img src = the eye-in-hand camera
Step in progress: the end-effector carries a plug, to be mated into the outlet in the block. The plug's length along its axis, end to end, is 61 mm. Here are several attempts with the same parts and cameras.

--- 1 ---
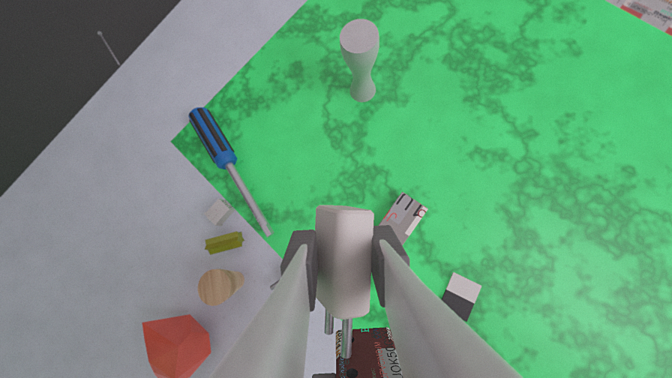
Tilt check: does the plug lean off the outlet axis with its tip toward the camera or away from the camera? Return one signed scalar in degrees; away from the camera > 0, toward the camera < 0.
-10
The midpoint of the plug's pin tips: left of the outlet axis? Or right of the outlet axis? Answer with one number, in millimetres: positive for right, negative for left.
-6
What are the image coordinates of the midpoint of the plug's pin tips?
(336,343)

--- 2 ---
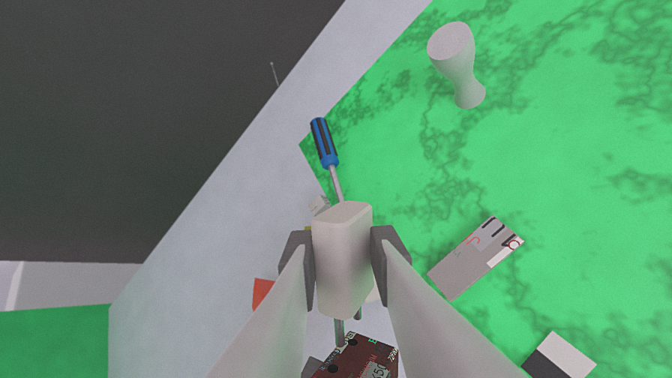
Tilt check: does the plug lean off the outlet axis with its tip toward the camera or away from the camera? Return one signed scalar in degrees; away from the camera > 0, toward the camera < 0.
5
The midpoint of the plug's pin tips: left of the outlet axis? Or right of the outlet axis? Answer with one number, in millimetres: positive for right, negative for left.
3
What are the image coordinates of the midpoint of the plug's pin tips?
(349,330)

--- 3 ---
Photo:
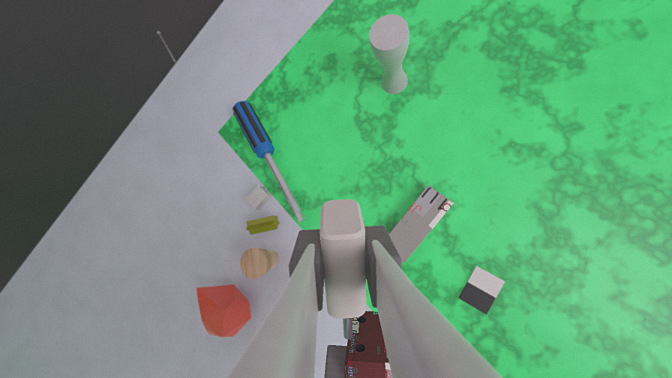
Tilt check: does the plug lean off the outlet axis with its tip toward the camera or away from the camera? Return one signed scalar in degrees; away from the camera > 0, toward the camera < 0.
10
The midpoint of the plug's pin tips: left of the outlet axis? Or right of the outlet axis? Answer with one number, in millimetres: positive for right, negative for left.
-7
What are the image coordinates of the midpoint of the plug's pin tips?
(347,319)

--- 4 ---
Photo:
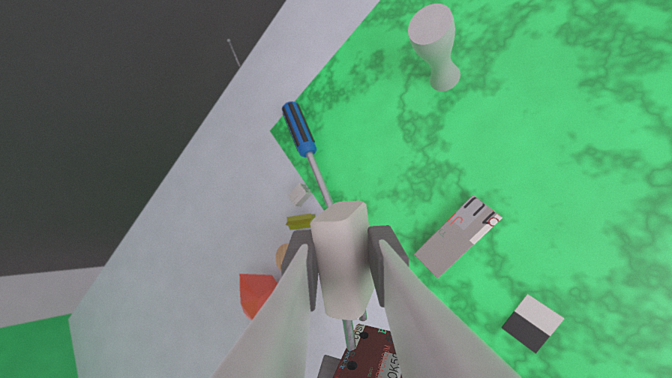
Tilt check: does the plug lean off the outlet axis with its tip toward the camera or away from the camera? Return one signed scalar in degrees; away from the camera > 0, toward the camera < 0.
-2
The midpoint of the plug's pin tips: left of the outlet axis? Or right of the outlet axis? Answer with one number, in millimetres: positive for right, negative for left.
0
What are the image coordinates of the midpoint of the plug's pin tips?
(357,332)

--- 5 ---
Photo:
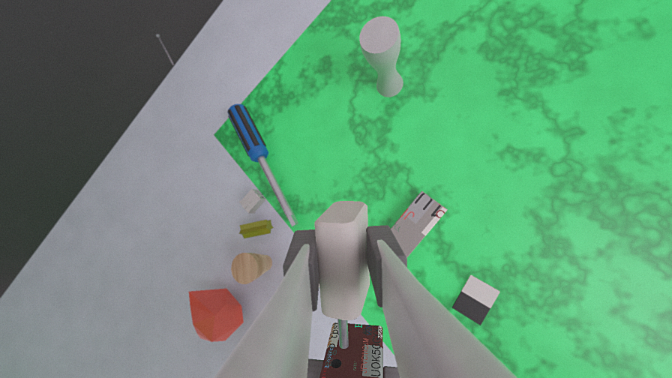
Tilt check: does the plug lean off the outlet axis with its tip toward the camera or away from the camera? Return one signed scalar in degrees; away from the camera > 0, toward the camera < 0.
0
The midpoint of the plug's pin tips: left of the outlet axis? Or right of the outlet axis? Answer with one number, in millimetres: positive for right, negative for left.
5
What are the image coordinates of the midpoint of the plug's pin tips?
(349,330)

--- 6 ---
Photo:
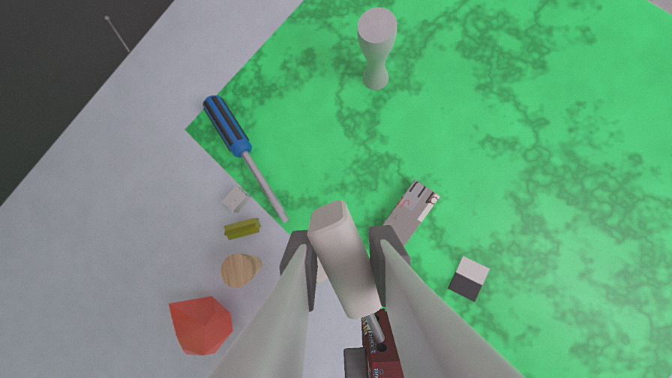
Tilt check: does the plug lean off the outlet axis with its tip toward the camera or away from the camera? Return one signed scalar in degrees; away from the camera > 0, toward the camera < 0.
3
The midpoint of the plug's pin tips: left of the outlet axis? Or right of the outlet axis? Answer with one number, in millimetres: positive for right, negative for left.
0
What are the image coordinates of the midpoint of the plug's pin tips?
(377,324)

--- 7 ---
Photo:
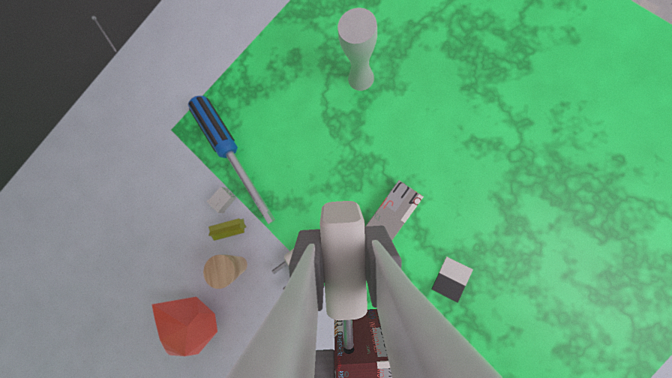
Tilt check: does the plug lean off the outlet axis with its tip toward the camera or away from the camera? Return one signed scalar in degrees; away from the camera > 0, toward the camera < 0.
0
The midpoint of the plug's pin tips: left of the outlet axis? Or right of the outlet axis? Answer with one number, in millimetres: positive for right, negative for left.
0
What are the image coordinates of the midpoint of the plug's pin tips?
(347,330)

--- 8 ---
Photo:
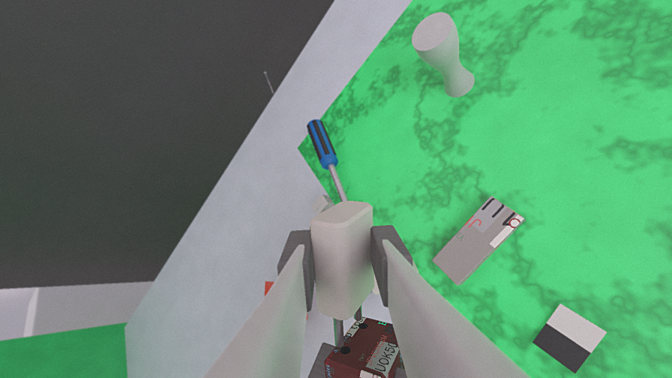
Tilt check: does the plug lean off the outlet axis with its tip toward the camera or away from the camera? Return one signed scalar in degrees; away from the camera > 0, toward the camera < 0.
6
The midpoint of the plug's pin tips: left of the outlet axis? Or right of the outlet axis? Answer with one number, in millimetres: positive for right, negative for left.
-2
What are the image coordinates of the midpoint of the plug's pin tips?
(349,330)
